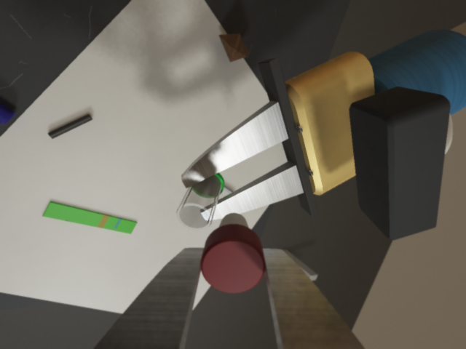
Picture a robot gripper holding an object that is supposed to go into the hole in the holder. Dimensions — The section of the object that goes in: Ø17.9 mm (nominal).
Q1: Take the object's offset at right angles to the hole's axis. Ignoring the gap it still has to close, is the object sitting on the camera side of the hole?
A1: Yes
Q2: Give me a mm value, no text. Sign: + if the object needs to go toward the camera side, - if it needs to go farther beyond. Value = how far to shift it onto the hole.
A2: -14
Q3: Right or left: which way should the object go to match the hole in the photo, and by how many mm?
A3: Left, 22 mm
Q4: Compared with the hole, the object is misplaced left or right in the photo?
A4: Right
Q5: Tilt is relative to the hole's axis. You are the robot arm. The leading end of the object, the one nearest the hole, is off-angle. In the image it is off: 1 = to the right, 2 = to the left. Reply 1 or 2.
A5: 2
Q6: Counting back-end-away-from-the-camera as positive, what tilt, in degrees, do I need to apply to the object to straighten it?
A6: 18.5 degrees
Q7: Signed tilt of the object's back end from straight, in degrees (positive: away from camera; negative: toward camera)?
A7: -18.5°
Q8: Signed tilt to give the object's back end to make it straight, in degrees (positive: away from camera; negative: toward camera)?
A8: +18.5°
